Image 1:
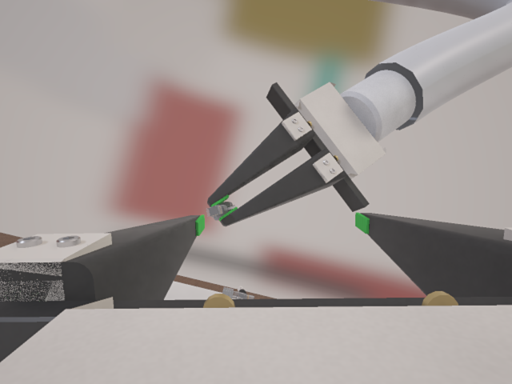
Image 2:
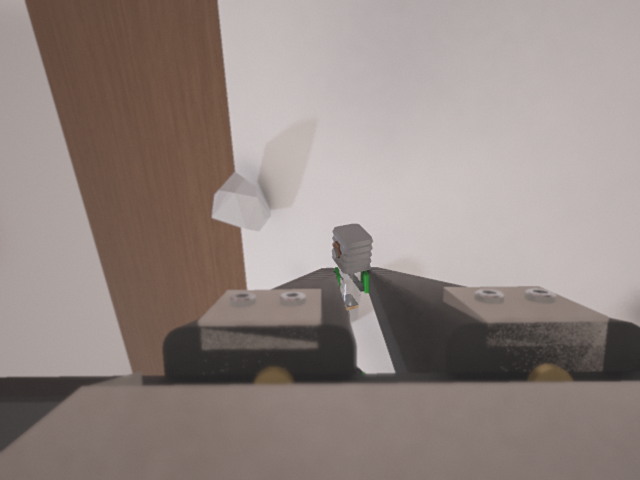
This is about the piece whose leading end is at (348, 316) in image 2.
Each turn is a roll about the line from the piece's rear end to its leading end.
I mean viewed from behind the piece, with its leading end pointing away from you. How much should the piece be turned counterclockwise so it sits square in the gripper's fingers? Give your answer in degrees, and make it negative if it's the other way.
-20
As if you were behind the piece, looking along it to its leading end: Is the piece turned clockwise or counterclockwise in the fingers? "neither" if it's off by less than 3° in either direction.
counterclockwise
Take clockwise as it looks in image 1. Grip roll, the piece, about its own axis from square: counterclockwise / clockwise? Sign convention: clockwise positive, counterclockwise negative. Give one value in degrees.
20
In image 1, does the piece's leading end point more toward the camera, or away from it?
toward
